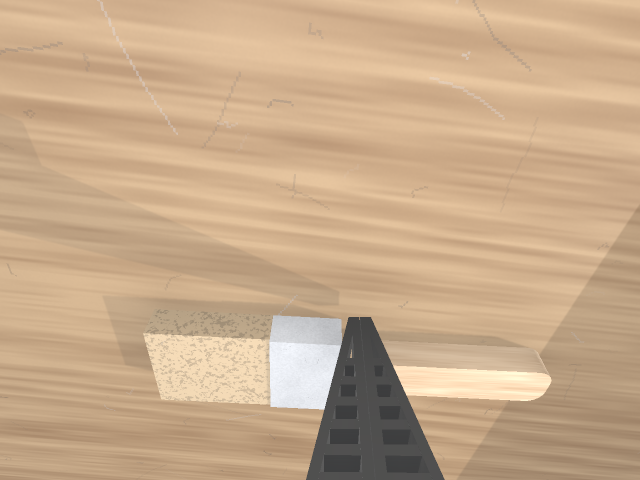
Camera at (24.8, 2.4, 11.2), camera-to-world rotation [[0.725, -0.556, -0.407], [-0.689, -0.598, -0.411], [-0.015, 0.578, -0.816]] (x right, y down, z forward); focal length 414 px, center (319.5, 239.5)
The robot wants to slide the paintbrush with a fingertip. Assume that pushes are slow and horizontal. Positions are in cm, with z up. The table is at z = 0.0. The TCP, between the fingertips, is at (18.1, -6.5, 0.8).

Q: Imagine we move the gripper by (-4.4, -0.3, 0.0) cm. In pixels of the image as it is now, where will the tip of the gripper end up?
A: (279, 379)

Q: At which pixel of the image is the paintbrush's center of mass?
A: (323, 364)

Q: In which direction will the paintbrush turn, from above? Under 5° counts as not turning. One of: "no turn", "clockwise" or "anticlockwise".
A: anticlockwise

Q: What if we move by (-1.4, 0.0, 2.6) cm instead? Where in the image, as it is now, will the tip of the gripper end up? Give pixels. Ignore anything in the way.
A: (329, 406)
